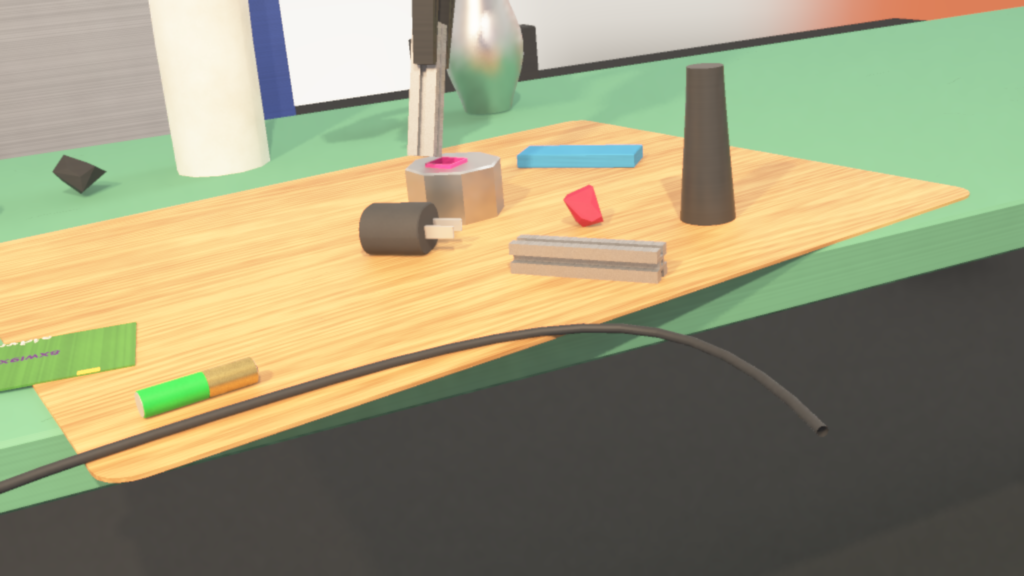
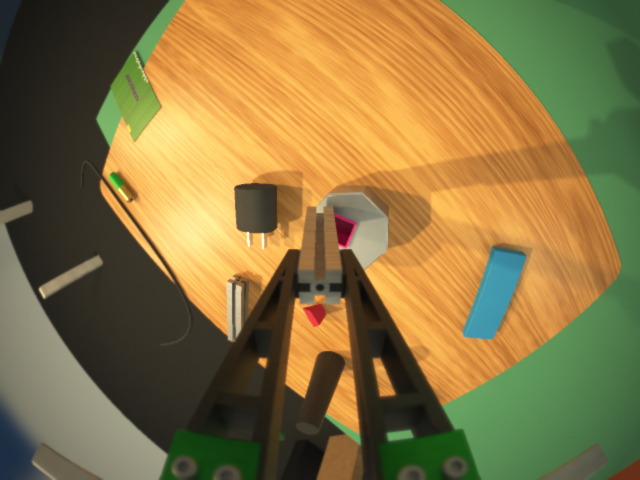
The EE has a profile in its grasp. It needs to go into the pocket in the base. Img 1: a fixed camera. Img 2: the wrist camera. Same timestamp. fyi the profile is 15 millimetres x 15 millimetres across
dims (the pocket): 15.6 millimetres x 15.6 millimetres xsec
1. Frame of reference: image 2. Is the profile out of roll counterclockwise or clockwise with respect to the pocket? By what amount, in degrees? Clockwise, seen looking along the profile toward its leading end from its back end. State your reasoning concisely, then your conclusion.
Across its leading end, its midline runs from (307, 218) to (332, 218)
Matched to the pocket, that would run from (307, 214) to (331, 221)
So it's rolled about 18° counterclockwise
So: 18 degrees counterclockwise

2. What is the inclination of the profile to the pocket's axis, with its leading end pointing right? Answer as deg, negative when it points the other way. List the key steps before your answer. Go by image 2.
Leading end at (320, 218)
50 mm back along its center line: (320, 257)
If it were straight, that would be at (290, 249)
The difference has a component of 28.3 px right
At about 2.25 px/mm, that's 28.3 / 2.25 = 12.6 mm
Its back end leans asin(12.6 / 50) = 15° that way, so its leading end points left
So: -15

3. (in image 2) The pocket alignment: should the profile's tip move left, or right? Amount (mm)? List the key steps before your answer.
Leading end at (320, 218), pocket at (338, 231)
Gap along the axis ≈ 5.2 mm
Pushed straight in, it lands at (322, 216)
Its miss has a component of 16.2 px left
Scale that way ≈ 1.6 px/mm
Offset = 16.2 / 1.6 = 10.1 mm
So: 10.1 mm right

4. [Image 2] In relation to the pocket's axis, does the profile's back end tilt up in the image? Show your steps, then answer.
Leading end at (320, 218)
50 mm back along its center line: (320, 257)
If it were straight, that would be at (290, 249)
The difference has a component of 6.8 px down in the image
At about 2.15 px/mm, that's 6.8 / 2.15 = 3.2 mm
Its back end leans asin(3.2 / 50) = 4° that way, so its leading end points up in the image
So: No

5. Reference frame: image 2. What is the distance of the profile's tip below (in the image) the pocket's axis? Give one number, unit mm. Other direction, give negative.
-8.8

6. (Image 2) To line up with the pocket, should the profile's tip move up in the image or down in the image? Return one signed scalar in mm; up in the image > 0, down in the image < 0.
-8.8

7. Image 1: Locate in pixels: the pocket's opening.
(446, 160)

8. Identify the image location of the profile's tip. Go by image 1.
(424, 156)

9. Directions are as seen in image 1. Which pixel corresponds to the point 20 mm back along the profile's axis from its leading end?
(426, 119)

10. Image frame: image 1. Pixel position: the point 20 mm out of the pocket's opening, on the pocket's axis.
(442, 125)

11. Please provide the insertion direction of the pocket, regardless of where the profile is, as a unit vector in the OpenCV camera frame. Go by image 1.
[0.08, 0.94, 0.33]

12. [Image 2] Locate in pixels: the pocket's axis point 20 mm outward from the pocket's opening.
(331, 242)

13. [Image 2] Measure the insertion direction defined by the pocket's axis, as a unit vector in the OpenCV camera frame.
[0.25, -0.34, 0.91]

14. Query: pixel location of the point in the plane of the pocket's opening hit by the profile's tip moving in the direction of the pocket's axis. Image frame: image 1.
(425, 165)

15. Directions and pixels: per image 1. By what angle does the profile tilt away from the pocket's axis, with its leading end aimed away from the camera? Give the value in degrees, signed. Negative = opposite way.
-13

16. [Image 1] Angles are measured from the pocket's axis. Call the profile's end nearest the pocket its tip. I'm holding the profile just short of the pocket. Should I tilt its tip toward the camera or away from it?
Away from the camera.

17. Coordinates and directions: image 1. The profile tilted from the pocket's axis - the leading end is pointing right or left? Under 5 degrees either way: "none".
Left
